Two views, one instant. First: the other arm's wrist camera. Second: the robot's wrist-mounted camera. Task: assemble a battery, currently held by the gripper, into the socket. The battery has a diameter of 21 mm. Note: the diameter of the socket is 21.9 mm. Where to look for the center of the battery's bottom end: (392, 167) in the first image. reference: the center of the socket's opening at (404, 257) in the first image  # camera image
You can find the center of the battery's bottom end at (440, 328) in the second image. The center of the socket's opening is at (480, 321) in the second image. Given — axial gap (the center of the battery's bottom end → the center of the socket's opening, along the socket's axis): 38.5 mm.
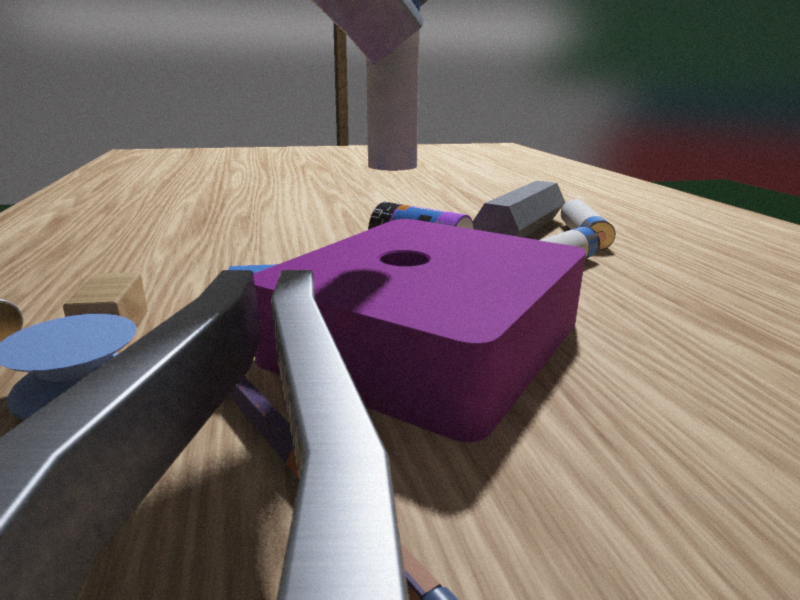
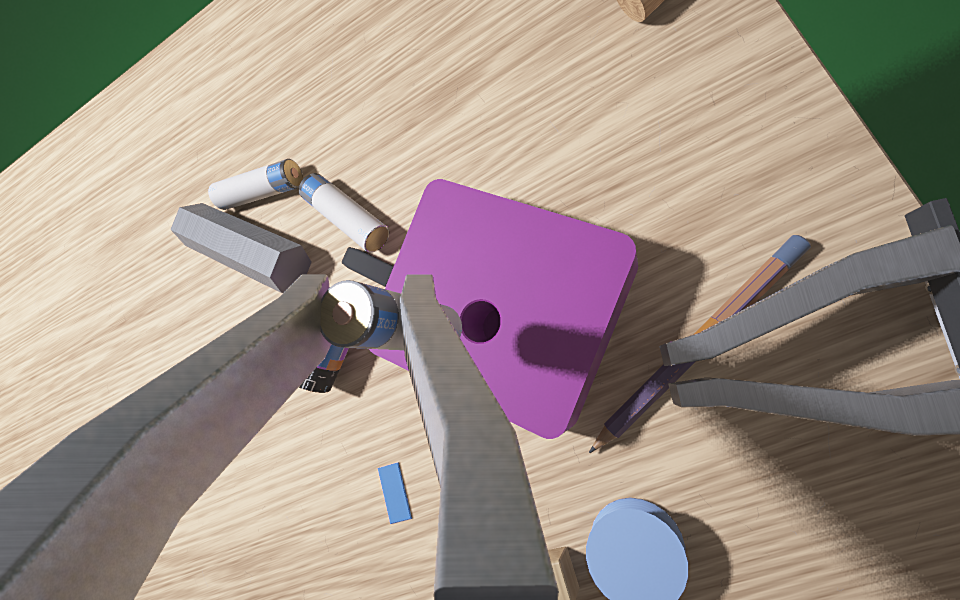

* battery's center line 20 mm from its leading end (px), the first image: (392, 117)
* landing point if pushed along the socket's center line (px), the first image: (391, 253)
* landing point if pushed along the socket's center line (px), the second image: (471, 334)

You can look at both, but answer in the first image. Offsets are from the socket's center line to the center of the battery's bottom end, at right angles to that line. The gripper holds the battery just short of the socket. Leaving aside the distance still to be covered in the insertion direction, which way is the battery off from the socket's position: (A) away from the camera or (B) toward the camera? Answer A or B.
A

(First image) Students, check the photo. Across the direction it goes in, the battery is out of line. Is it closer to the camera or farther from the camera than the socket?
Farther
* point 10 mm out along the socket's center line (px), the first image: (404, 235)
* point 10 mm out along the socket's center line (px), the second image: (473, 319)

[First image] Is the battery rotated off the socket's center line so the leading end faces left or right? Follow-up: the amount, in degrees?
1° right
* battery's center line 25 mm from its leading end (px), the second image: (414, 324)

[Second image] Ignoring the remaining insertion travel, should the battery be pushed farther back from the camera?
No.

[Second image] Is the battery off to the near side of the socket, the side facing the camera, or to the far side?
far
